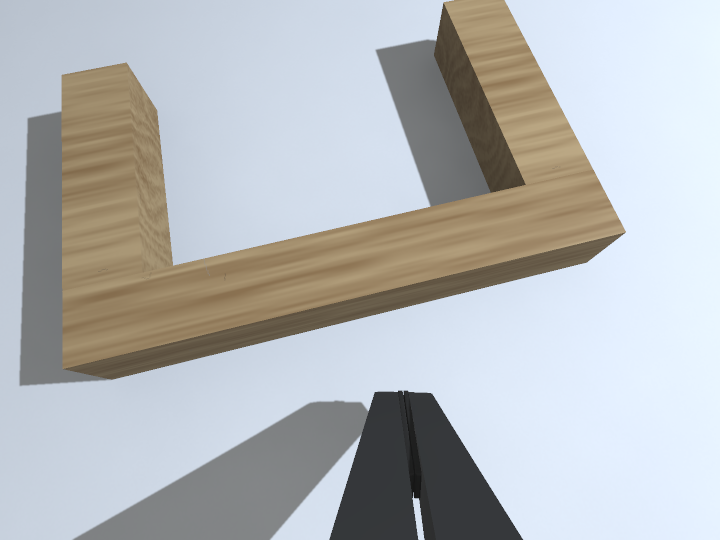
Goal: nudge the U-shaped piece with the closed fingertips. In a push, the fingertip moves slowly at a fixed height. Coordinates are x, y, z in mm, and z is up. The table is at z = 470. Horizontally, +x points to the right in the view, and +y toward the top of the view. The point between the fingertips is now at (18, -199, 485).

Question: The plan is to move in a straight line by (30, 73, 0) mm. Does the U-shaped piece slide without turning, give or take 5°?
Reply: No.

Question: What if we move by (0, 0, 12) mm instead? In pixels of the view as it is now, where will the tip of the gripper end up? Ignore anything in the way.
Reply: (405, 396)

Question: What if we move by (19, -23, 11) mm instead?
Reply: (496, 502)
